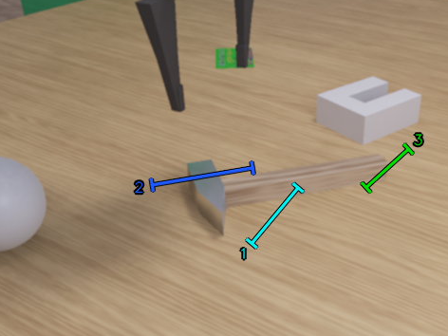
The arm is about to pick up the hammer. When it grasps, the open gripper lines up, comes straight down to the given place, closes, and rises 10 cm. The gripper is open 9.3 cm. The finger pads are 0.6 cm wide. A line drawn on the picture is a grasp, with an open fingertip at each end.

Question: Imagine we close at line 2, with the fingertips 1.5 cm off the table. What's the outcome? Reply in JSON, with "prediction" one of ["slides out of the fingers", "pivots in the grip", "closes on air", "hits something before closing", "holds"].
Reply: {"prediction": "holds"}
